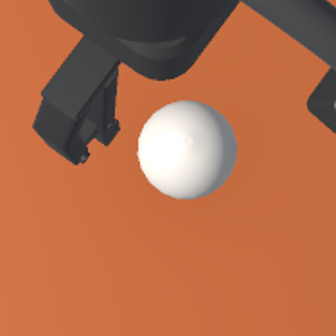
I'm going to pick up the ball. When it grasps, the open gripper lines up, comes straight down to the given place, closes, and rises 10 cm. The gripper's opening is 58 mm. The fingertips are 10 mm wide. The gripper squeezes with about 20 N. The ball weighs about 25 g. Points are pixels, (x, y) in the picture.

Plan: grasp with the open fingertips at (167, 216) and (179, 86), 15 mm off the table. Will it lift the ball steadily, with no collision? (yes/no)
yes
